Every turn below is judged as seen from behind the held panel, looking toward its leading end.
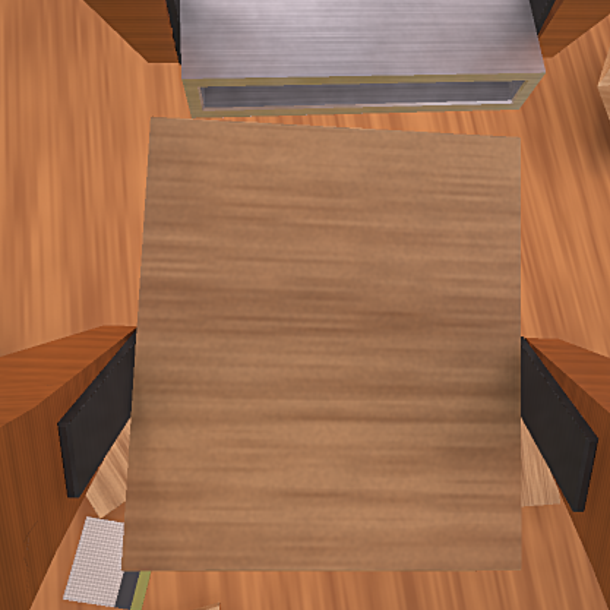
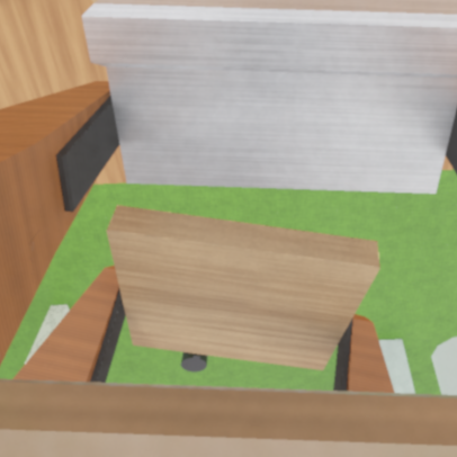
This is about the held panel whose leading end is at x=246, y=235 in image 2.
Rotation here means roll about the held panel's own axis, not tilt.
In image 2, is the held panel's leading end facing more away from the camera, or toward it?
toward
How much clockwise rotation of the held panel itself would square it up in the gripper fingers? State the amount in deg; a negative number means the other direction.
-3.6
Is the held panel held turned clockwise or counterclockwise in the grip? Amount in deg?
clockwise, 3.6 degrees
